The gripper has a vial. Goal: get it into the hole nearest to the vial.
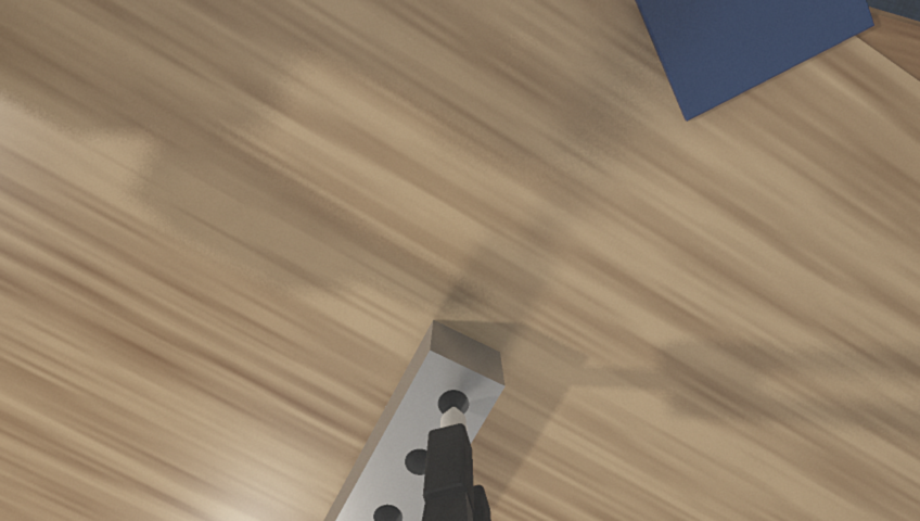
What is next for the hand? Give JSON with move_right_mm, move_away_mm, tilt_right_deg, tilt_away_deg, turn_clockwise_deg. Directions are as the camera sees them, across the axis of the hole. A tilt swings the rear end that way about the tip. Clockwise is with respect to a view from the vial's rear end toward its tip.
{"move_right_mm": -0.2, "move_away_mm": -0.7, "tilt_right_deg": 0, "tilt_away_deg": 0, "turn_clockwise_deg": 0}
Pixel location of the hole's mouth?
x=453, y=403
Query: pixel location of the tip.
x=453, y=409
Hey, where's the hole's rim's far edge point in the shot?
x=453, y=417
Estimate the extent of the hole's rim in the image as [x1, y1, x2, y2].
[437, 389, 468, 417]
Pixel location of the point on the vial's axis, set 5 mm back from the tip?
x=453, y=417
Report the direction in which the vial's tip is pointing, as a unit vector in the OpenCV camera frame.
[0.00, -0.27, 0.96]
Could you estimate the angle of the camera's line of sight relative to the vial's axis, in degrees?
29°
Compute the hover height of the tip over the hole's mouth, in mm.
2.5 mm
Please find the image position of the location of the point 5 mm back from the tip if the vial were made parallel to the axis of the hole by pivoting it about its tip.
x=453, y=417
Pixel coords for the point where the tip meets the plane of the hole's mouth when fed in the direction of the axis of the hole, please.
x=453, y=405
